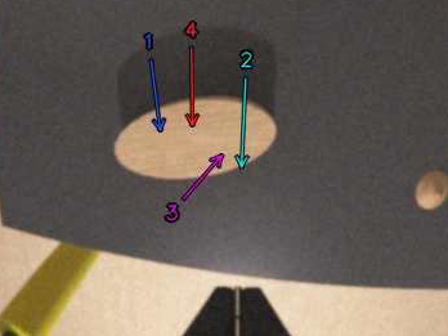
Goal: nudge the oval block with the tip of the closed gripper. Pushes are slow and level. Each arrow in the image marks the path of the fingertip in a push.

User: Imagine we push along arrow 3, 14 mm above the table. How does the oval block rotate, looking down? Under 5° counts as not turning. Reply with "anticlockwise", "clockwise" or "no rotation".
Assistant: anticlockwise
